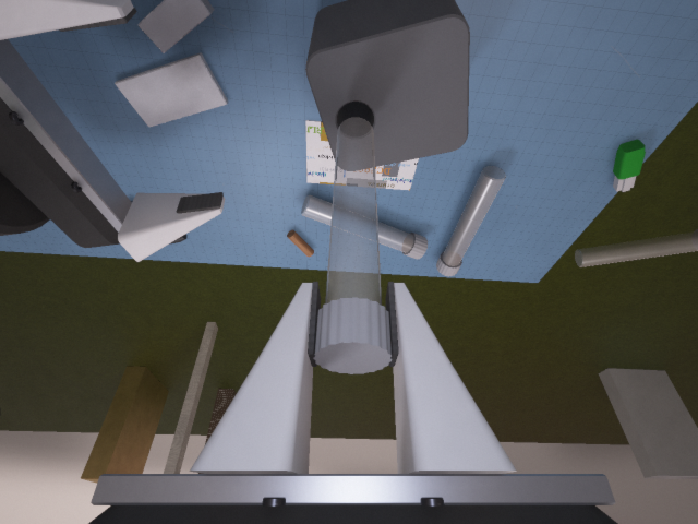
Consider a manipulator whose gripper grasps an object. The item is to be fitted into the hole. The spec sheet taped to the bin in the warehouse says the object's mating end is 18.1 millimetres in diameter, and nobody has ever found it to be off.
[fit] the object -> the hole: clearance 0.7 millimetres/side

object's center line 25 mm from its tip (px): [355, 163]

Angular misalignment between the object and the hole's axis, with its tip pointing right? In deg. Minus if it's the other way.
1
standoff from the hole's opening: 13 mm
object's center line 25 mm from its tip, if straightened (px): [355, 163]
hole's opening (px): [355, 120]
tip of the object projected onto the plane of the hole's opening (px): [355, 119]
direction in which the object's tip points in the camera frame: [0.01, -0.79, 0.62]
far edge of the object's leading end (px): [355, 147]
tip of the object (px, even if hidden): [355, 133]

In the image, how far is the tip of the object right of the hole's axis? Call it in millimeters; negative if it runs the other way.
0
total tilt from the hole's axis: 1°
